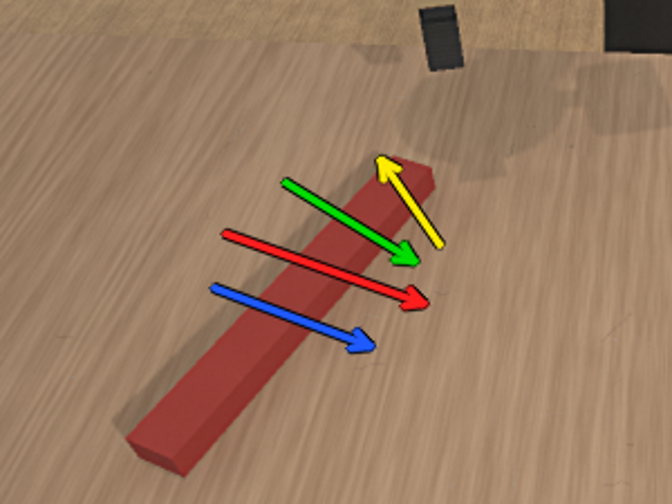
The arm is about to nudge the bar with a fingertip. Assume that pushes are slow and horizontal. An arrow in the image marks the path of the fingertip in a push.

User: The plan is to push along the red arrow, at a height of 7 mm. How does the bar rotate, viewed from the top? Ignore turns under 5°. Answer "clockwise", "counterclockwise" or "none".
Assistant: clockwise
